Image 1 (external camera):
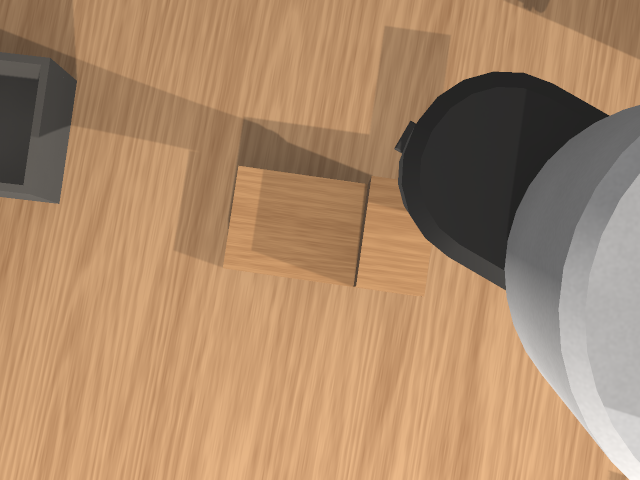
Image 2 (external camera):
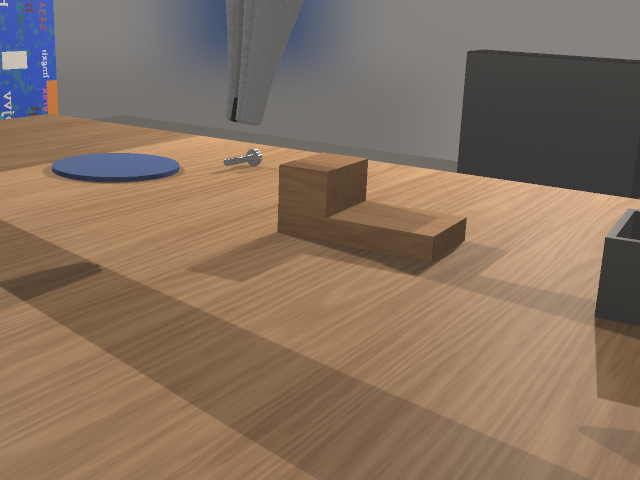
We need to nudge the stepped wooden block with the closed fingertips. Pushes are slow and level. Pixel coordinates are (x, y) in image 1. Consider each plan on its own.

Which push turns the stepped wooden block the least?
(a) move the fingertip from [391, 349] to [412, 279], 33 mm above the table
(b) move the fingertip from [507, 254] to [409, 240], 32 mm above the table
(b)
